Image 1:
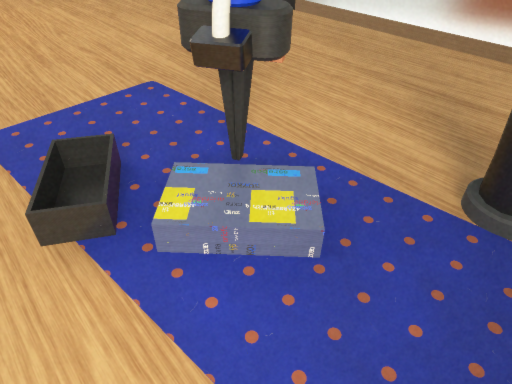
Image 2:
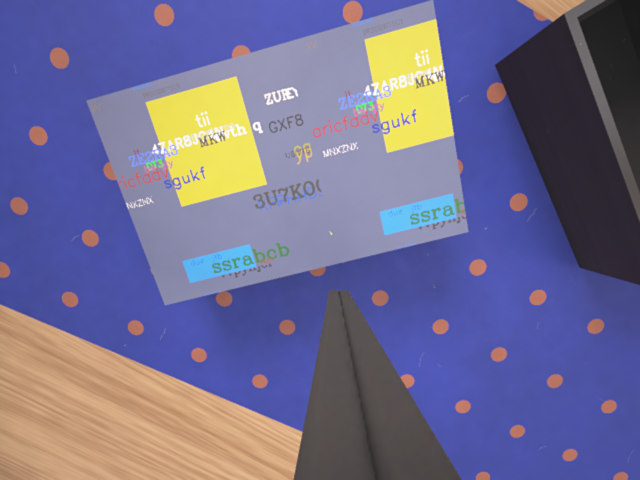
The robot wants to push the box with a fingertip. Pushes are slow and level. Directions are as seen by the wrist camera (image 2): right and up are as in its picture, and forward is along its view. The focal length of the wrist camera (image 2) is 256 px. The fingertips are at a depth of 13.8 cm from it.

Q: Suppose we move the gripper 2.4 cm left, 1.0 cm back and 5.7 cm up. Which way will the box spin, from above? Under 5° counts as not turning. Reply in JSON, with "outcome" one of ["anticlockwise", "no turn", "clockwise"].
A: {"outcome": "no turn"}

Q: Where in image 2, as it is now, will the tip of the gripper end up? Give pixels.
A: (292, 190)

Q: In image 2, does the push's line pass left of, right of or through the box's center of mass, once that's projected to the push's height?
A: Through it

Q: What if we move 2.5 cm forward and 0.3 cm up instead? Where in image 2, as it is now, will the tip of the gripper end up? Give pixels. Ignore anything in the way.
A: (335, 286)

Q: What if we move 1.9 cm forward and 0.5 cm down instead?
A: (336, 300)

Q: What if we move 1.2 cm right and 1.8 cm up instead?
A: (360, 266)

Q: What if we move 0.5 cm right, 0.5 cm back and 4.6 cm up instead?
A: (348, 213)

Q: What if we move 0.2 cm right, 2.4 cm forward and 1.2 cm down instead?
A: (339, 310)

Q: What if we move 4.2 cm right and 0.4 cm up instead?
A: (416, 292)
